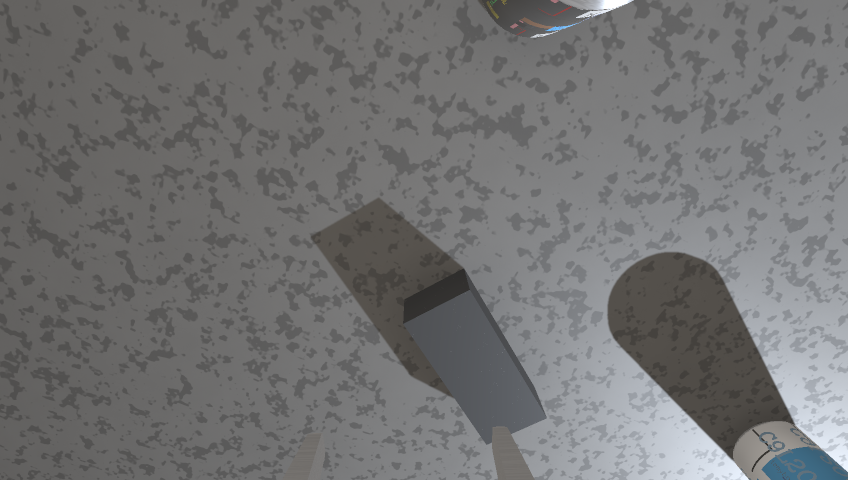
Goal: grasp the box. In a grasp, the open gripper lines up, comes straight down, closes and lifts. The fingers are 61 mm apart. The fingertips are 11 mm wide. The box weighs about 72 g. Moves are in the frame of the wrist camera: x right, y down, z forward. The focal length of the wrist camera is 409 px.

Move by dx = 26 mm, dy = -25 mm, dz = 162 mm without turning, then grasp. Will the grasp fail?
Yes.

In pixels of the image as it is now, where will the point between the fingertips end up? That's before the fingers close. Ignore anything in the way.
(450, 302)

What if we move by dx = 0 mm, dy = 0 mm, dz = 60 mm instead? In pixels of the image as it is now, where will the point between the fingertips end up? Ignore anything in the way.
(412, 381)

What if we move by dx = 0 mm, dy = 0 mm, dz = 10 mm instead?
(409, 427)
